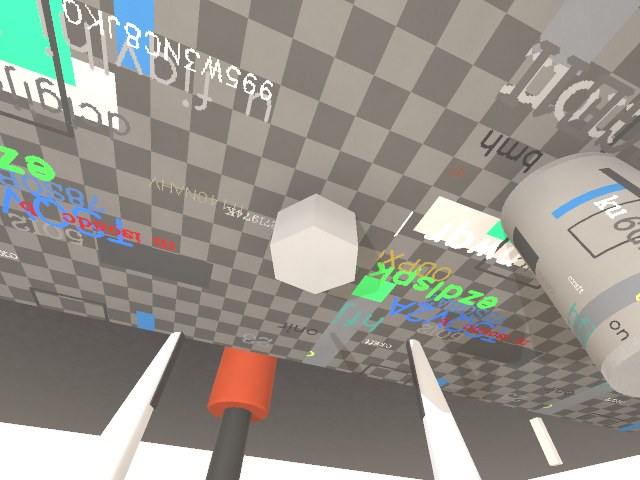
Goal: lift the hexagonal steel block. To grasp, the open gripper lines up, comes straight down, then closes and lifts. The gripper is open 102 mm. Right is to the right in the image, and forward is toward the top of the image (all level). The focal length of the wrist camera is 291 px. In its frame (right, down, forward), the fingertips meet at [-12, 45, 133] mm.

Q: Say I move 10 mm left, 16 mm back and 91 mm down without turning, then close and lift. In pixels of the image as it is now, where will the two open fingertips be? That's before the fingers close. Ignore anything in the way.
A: [224, 234] and [364, 237]

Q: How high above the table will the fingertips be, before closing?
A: 10 mm

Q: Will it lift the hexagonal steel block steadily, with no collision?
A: Yes

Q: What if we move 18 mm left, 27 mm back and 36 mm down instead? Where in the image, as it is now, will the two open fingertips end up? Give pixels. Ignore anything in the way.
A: [191, 303] and [357, 308]

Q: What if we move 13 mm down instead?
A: [194, 311] and [401, 317]
